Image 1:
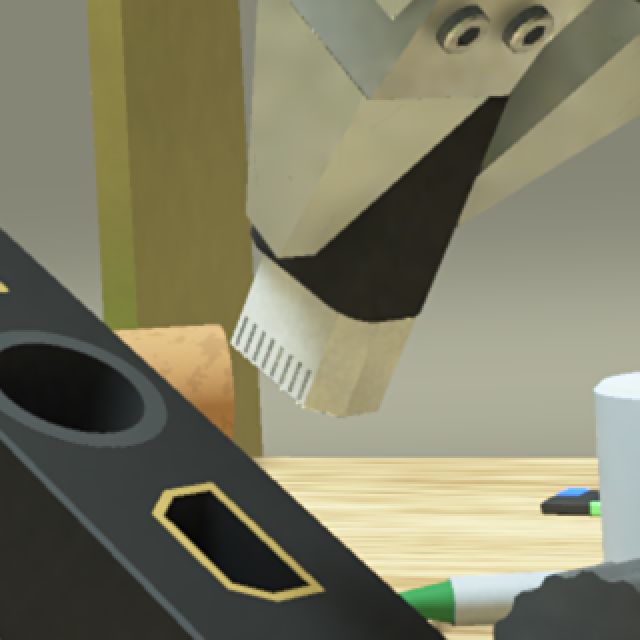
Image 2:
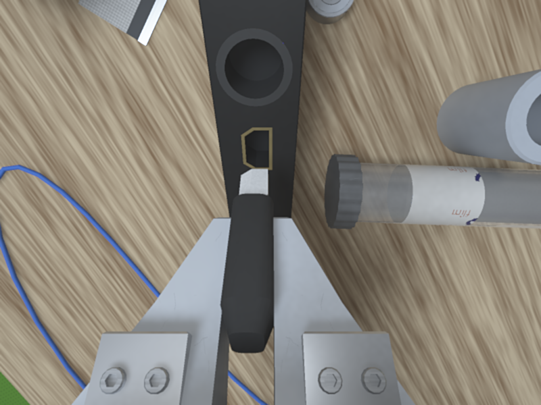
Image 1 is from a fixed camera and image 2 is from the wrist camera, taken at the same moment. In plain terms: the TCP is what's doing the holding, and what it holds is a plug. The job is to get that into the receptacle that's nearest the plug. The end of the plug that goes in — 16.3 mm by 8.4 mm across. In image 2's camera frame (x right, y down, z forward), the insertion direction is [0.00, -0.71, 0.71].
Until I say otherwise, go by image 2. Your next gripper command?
It's lined up and straight, so push it straight in.
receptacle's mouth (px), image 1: [228, 543]
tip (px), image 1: [294, 372]
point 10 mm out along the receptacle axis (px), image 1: [258, 464]
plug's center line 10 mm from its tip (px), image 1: [327, 288]
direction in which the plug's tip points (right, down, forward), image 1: [-0.27, 0.87, 0.41]
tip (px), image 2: [255, 188]
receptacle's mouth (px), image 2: [257, 149]
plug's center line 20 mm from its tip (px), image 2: [252, 236]
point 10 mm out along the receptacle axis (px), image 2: [256, 166]
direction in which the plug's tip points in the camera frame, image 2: [0.00, -0.71, 0.71]
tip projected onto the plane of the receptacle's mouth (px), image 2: [257, 149]
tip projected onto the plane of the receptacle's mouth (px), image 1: [228, 543]
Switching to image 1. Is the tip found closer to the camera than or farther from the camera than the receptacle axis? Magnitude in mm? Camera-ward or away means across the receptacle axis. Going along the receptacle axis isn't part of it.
0 mm
